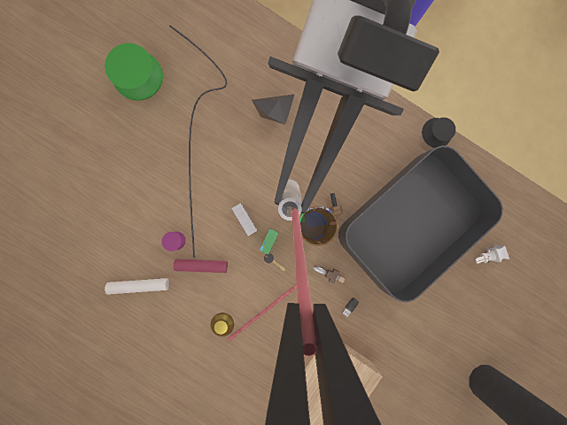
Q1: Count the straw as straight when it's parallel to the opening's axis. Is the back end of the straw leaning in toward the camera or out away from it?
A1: away
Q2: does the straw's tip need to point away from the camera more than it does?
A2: yes
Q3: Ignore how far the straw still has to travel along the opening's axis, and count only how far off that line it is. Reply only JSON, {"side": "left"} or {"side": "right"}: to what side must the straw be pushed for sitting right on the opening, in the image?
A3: {"side": "left"}
